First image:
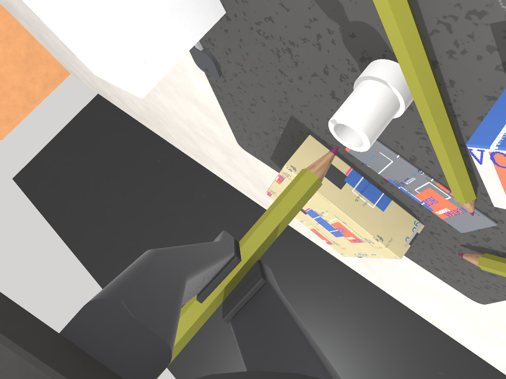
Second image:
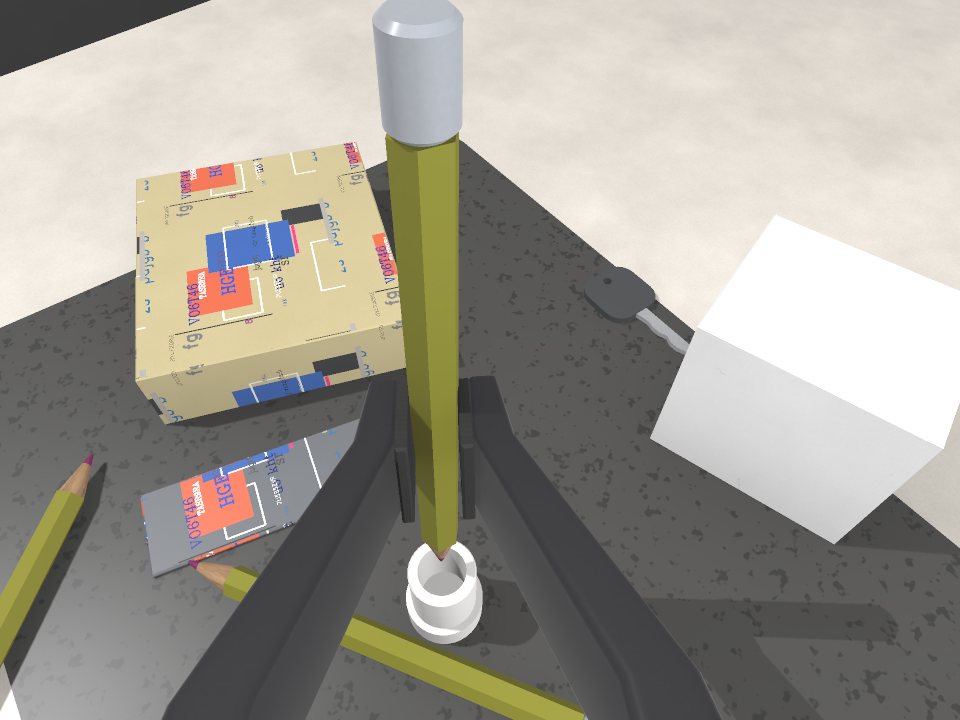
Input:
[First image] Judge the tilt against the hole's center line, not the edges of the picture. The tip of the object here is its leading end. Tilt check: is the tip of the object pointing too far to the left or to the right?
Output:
right

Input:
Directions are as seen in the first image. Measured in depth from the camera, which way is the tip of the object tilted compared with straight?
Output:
Toward the camera

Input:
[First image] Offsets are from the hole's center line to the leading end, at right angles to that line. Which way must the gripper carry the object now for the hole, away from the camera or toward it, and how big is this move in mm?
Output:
Toward the camera, 1 mm.

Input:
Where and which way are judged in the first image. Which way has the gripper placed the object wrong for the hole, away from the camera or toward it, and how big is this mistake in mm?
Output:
Away from the camera, 1 mm.
